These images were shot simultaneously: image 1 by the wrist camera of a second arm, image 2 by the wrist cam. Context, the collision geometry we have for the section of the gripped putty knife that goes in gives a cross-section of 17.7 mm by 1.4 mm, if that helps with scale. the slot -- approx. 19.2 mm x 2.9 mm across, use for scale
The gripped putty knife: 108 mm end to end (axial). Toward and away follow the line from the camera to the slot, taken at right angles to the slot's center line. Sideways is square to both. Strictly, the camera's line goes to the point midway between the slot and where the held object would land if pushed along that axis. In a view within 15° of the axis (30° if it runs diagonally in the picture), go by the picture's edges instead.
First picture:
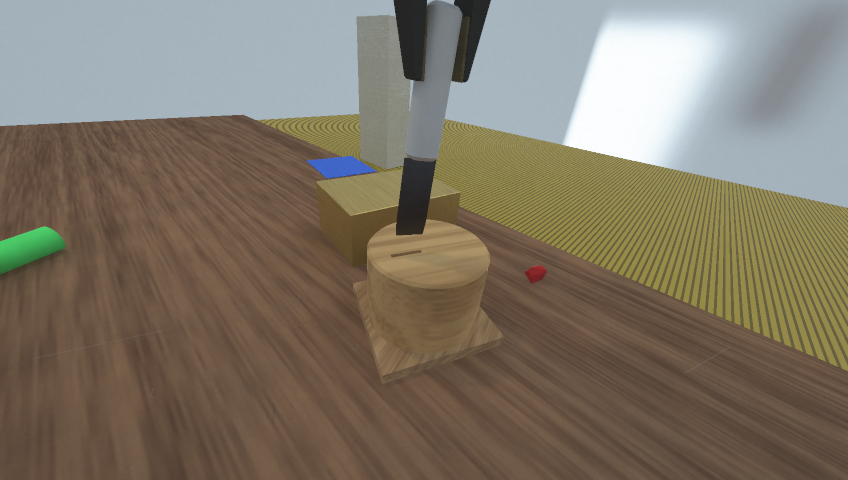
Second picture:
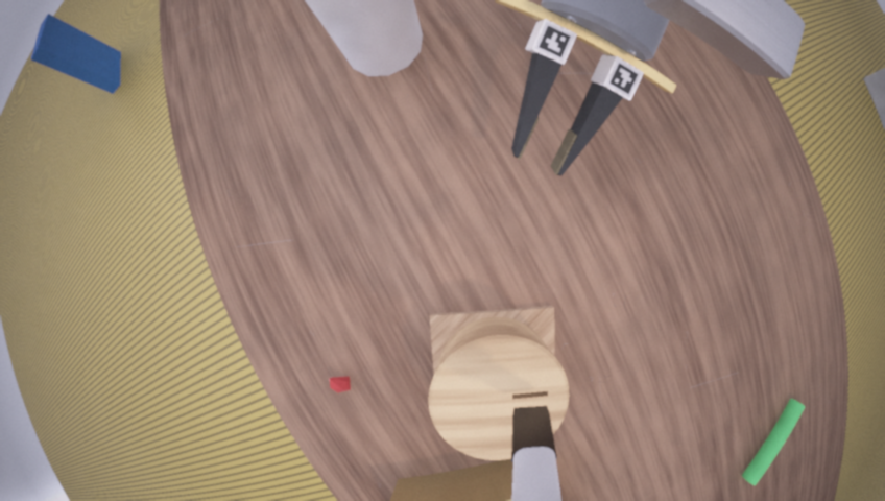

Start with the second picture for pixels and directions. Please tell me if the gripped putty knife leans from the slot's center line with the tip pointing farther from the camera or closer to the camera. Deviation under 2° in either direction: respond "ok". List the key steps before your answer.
Tip at x=530, y=407
50 mm back along its center line: x=534, y=469
If it were straight, that would be at x=549, y=462
The difference has a component of 2.5 px farther from the camera
At about 2.02 px/mm, that's 2.5 / 2.02 = 1.2 mm
Its back end leans asin(1.2 / 50) = 1° that way, so its tip points closer to the camera
Answer: ok
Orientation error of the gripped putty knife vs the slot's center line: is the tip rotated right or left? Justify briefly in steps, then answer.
Tip at x=530, y=407
50 mm back along its center line: x=534, y=469
If it were straight, that would be at x=549, y=462
The difference has a component of 16.1 px left
At about 2.72 px/mm, that's 16.1 / 2.72 = 5.9 mm
Its back end leans asin(5.9 / 50) = 7° that way, so its tip points right
Answer: Right
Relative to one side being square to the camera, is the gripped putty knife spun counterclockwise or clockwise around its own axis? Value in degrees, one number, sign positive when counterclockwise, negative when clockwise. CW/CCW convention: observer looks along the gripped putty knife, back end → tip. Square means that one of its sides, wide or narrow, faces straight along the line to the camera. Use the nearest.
-4
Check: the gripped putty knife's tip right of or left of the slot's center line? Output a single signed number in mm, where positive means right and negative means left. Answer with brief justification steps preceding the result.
Tip at x=530, y=407, slot at x=530, y=395
Gap along the axis ≈ 12.1 mm
Pushed straight in, it lands at x=527, y=397
Its miss has a component of 3.7 px left
Scale that way ≈ 1.89 px/mm
Offset = 3.7 / 1.89 = 2.0 mm
Answer: -2.0
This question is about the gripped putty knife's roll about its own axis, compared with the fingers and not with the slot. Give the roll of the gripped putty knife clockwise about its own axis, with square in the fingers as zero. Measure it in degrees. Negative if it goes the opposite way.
1
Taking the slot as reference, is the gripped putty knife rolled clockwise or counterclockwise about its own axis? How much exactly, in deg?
Counterclockwise, 1°
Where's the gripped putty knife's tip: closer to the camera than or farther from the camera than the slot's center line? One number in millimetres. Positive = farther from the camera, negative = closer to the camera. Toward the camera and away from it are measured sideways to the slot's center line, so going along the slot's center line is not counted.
0.8
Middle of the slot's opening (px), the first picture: x=406, y=253
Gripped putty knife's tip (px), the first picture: x=409, y=234
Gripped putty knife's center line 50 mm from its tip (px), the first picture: x=422, y=145
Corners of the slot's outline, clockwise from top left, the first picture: x=390, y=254, x=420, y=249, x=422, y=252, x=391, y=257
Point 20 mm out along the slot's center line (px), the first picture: x=408, y=223
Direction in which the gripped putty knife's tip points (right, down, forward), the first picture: [-0.15, 0.90, 0.42]
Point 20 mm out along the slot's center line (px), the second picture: x=536, y=411
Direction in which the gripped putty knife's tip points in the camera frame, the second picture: [0.19, -0.06, 0.98]
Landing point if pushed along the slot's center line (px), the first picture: x=408, y=251
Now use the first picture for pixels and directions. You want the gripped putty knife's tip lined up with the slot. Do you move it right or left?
Left
